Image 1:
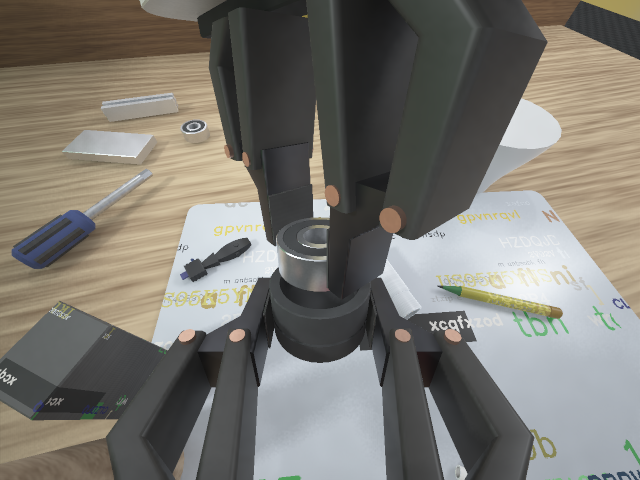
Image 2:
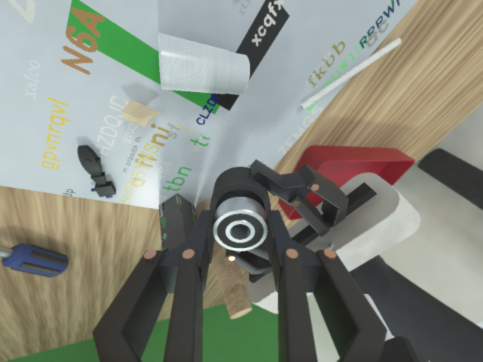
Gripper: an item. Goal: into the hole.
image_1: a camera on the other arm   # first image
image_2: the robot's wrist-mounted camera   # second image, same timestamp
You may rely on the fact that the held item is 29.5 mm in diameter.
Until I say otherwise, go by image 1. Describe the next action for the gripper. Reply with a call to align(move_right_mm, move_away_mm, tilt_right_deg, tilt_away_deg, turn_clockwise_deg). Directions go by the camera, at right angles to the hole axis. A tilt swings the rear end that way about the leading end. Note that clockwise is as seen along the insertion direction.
align(0.1, 0.0, 0, 0, 0)

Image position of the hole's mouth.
(320, 279)

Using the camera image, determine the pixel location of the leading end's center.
(319, 263)

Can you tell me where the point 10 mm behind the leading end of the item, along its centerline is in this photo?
(319, 240)

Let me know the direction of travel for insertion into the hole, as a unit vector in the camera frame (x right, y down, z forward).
[0.00, 0.86, 0.51]

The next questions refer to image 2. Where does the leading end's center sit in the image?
(240, 217)

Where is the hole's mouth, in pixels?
(240, 210)

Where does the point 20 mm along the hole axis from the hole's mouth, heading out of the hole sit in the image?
(240, 233)

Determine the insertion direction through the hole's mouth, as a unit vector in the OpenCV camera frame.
[-0.01, -0.49, 0.87]

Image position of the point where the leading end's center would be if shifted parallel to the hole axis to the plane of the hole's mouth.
(240, 210)

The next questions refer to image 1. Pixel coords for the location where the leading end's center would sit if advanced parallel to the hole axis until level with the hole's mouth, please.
(319, 279)
